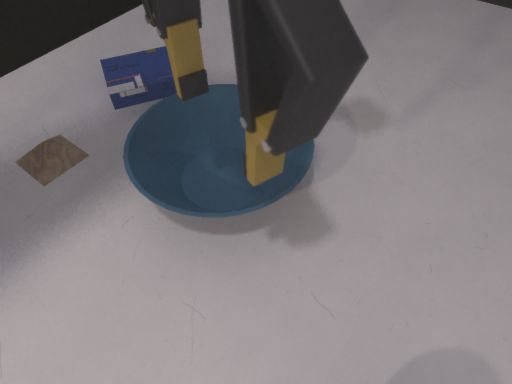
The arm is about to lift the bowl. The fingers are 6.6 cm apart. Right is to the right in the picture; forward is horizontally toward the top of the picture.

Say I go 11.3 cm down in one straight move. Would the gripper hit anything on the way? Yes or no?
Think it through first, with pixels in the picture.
Path of the gripper's tip: (224, 129) to (235, 240)
Height above the table: 11.3 cm to 0.0 cm
After 10.4 cm, a finger hits the bowl at (204, 208).
Answer: Yes
